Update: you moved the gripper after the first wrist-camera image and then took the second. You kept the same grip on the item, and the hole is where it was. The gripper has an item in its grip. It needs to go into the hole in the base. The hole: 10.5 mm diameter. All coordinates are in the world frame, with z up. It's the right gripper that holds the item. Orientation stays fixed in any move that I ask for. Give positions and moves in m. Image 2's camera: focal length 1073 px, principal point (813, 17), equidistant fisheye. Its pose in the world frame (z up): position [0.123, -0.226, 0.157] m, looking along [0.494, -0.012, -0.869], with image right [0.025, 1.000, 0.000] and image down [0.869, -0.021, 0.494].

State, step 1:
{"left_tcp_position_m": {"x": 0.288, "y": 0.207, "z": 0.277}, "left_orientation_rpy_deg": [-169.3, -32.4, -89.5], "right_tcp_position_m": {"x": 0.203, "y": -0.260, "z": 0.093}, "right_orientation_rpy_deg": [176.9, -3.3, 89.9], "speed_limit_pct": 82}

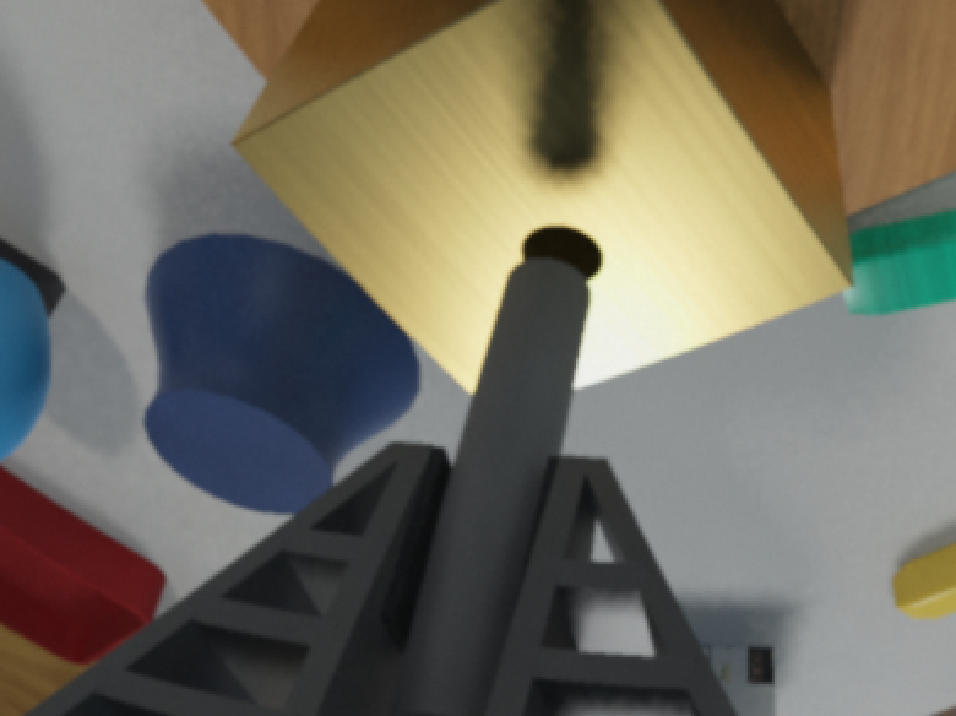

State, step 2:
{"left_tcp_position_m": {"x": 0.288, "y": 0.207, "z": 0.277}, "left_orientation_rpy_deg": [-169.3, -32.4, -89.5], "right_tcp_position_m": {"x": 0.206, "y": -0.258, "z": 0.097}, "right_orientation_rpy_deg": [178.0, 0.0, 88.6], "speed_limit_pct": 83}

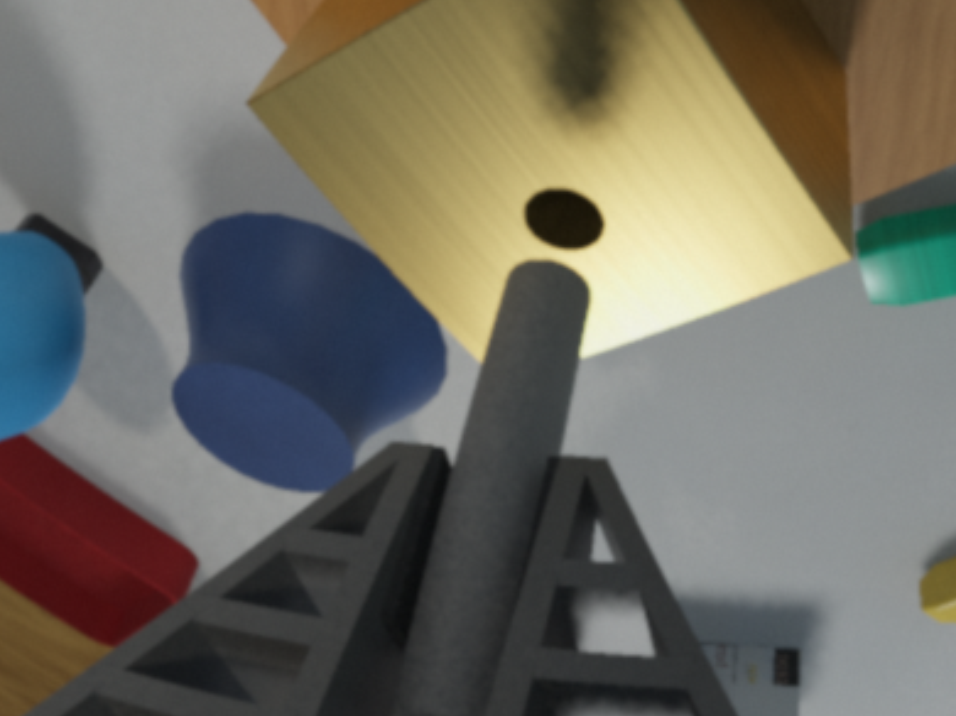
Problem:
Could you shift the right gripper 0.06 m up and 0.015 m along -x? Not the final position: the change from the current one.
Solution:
{"x": -0.015, "y": 0.000, "z": 0.060}
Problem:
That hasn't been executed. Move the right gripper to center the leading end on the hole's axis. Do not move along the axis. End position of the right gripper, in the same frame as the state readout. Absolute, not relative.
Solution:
{"x": 0.207, "y": -0.259, "z": 0.097}
